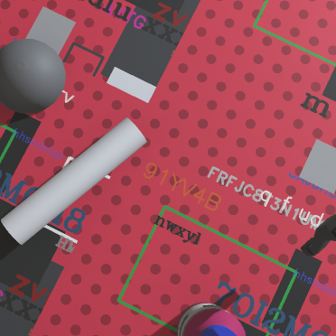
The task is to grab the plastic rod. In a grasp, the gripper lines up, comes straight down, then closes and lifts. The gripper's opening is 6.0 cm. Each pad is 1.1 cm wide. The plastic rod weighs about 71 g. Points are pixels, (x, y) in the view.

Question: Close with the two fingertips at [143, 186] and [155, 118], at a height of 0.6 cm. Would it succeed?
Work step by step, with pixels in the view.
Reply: Way in: clear.
The fingers overlap it by 1.5 cm from their tips.
They only catch its edge, so the first finger pushes it aside.
Answer: No
